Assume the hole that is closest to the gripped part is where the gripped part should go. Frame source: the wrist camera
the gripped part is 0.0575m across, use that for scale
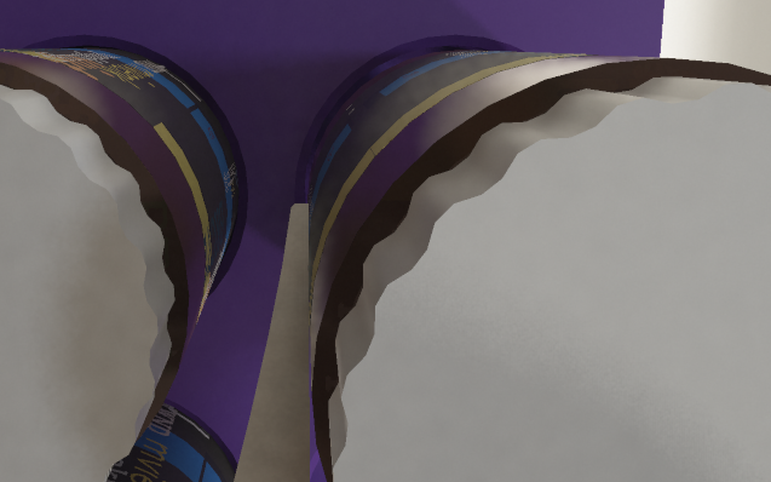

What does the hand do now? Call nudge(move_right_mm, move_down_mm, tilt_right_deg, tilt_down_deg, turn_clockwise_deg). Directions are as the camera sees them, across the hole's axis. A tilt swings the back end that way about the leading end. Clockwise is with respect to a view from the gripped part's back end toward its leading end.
nudge(0.0, -0.3, 0, 0, 0)
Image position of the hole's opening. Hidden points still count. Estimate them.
(450, 194)
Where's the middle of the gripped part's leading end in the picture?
(452, 198)
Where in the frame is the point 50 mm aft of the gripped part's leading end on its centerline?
(512, 260)
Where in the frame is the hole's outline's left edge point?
(304, 194)
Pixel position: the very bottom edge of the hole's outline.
(445, 333)
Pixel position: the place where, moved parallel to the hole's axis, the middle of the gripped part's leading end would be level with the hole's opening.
(450, 195)
